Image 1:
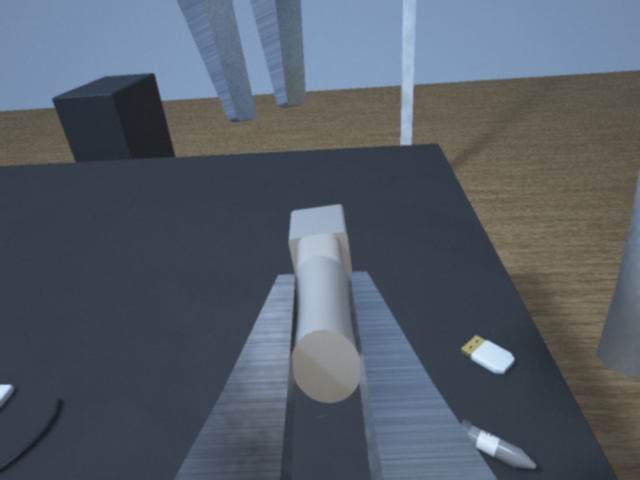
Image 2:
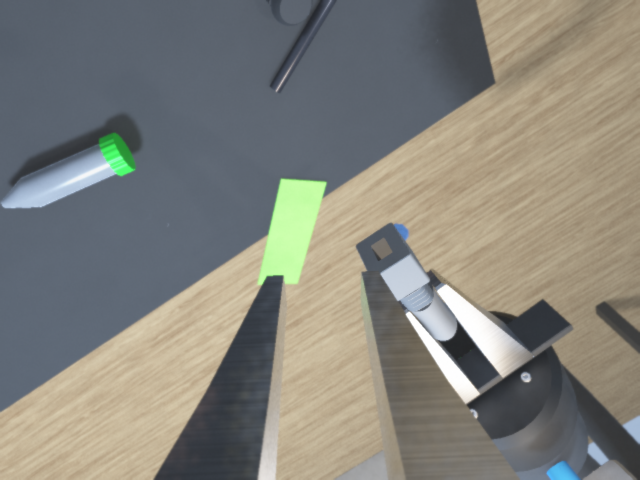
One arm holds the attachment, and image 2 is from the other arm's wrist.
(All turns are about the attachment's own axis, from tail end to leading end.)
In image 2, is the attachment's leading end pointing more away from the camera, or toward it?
toward
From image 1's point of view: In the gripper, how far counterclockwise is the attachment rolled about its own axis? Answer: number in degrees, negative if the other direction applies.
6
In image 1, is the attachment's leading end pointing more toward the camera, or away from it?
away
